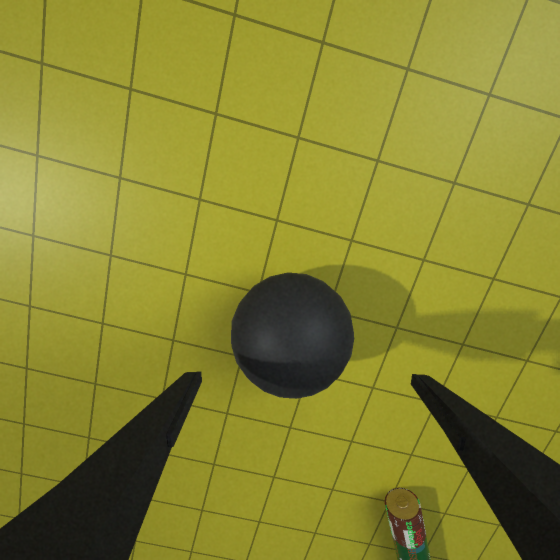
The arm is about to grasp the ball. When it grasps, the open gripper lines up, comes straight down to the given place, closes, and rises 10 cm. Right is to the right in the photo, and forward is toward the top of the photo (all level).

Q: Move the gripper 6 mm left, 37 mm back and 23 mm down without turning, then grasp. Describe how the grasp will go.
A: The fingers miss it, and close on air.
